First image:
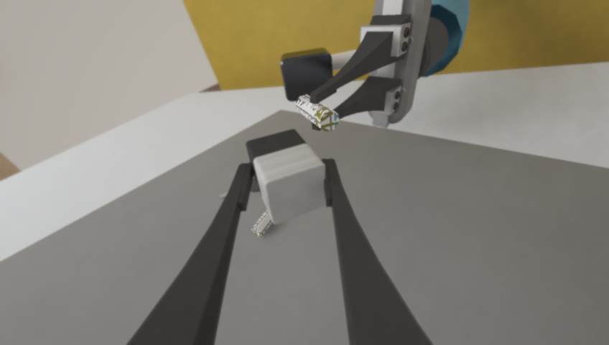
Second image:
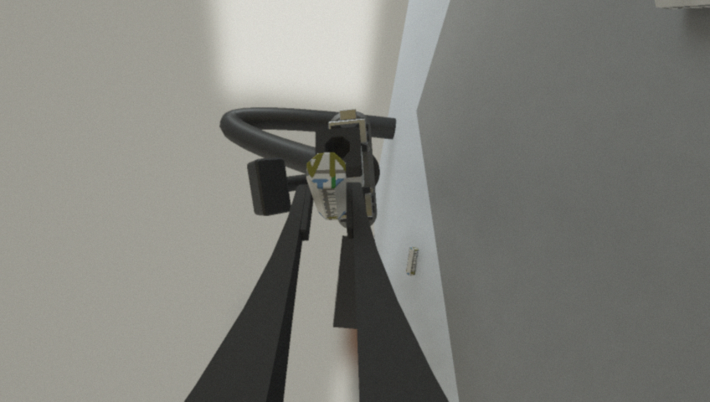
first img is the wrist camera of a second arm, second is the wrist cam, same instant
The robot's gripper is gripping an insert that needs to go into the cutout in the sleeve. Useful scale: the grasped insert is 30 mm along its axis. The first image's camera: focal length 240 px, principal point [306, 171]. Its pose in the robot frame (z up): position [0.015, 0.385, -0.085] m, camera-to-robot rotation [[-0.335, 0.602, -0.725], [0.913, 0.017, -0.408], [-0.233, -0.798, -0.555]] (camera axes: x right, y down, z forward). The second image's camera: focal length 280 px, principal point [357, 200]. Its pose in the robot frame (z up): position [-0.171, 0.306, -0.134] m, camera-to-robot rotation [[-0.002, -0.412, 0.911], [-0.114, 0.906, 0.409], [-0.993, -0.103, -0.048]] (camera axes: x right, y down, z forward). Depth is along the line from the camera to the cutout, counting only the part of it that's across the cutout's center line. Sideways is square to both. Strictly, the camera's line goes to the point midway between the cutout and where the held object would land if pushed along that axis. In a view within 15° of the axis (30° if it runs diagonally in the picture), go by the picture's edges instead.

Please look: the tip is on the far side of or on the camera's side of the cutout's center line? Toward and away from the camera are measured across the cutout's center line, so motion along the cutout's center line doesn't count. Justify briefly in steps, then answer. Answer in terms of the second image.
The second image: tip at [332, 206], cutout at [337, 147]
The first image: tip at [329, 121], cutout at [274, 156]
Let g be the gap along the axis, d the offset away from the second image's camera, and s the offset to the right in the second image
s ≈ -10.1 mm
In the second image it looks -19.2 mm out along the axis: 0.52 g + 0.85 d + 0.07 s = -19.2
In the first image it looks 29.7 mm across the axis (right is positive): -0.82 d - 0.57 s = 29.7
Solving: g = 12.2 mm, d = -29.2 mm
=> Camera's side
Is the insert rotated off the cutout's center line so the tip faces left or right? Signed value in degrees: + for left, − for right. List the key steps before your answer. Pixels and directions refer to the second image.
Tip at [332, 206]
30 mm back along its center line: [326, 170]
If it were straight, that would be at [312, 170]
The difference has a component of 13.2 px right
At about 3.97 px/mm, that's 13.2 / 3.97 = 3.3 mm
Its back end leans asin(3.3 / 30) = 6° that way, so its tip points left
=> 6
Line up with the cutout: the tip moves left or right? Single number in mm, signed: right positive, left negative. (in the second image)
10.1
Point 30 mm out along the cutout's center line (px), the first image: [254, 122]
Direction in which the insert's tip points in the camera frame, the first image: [0.40, 0.48, -0.78]
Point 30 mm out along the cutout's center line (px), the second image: [323, 101]
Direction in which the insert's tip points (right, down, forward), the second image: [-0.03, 0.33, 0.94]
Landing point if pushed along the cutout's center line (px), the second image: [337, 216]
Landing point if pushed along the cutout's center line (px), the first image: [343, 133]
